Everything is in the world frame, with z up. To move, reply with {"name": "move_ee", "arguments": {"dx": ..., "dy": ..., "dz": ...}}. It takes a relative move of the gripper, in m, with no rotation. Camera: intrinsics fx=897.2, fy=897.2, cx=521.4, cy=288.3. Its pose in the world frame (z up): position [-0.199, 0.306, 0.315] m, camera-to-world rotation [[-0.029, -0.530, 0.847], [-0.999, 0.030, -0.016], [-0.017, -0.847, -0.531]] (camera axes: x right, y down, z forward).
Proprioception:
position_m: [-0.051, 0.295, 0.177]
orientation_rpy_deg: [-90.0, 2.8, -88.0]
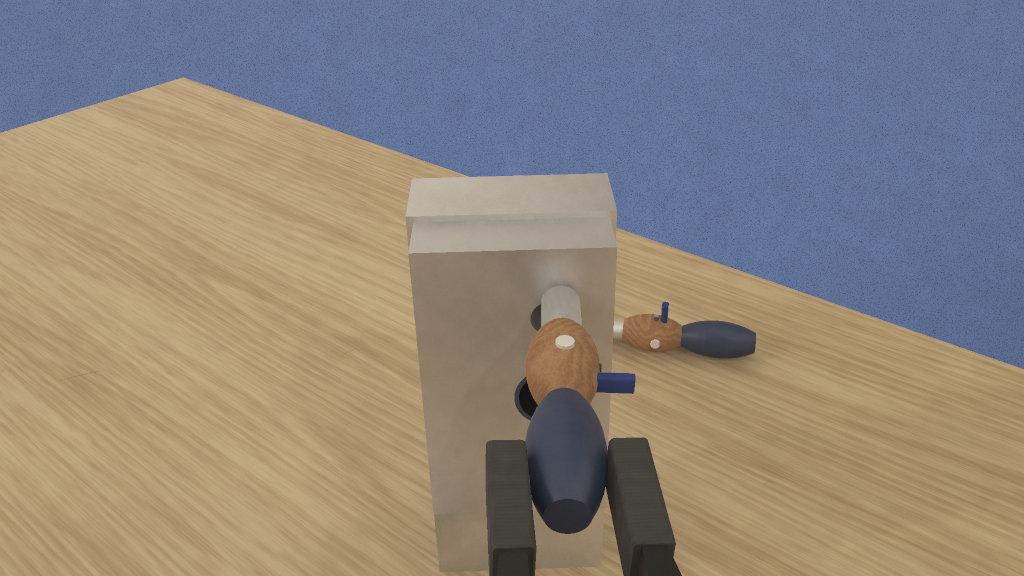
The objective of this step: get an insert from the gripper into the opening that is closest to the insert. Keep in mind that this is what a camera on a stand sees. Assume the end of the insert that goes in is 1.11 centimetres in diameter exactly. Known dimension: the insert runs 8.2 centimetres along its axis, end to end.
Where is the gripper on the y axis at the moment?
0.295 m

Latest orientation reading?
[-90.0, 2.8, -88.0]

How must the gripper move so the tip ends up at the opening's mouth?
{"name": "move_ee", "arguments": {"dx": 0.000, "dy": 0.003, "dz": -0.006}}
